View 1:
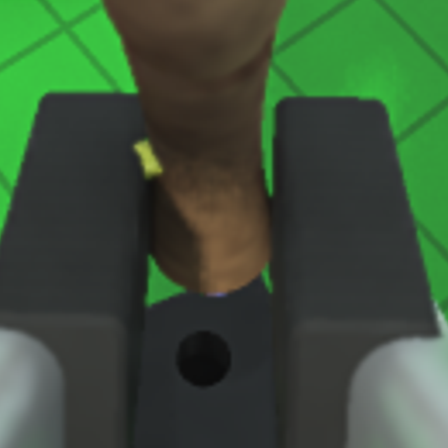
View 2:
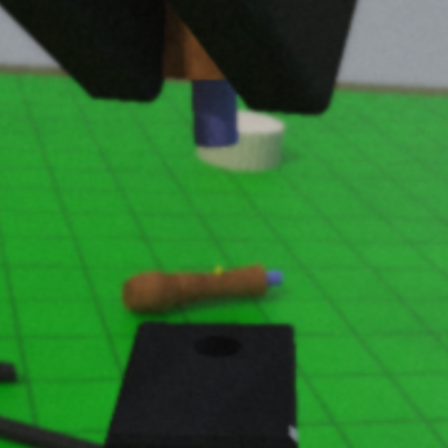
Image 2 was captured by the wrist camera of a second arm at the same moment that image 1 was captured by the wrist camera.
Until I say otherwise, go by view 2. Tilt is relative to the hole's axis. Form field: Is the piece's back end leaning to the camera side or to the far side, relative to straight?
The back end leans 6° to the far side.
